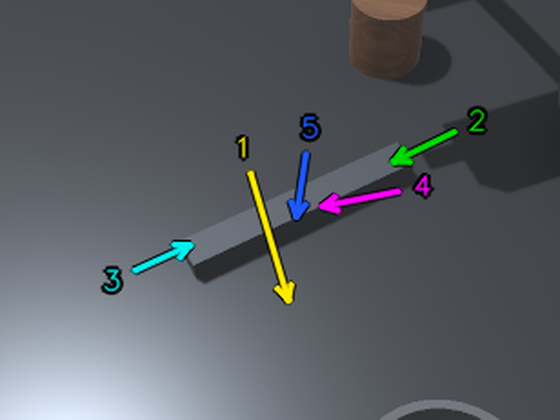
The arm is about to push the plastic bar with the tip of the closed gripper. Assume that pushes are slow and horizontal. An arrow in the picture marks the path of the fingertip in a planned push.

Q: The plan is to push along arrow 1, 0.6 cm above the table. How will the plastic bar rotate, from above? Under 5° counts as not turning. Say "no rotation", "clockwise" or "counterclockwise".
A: counterclockwise
